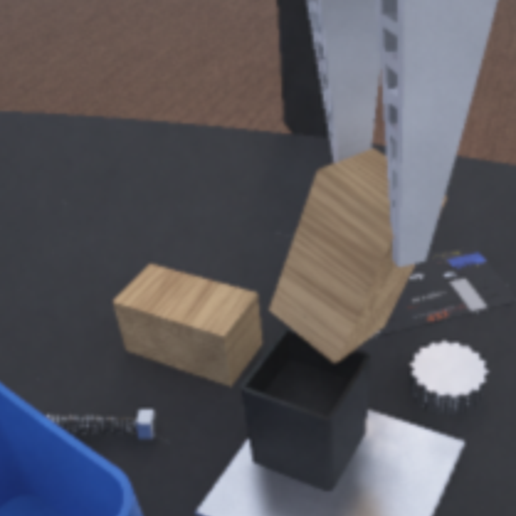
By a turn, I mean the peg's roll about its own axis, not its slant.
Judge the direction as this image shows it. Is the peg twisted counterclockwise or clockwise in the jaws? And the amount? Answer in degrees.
Counterclockwise, 33°
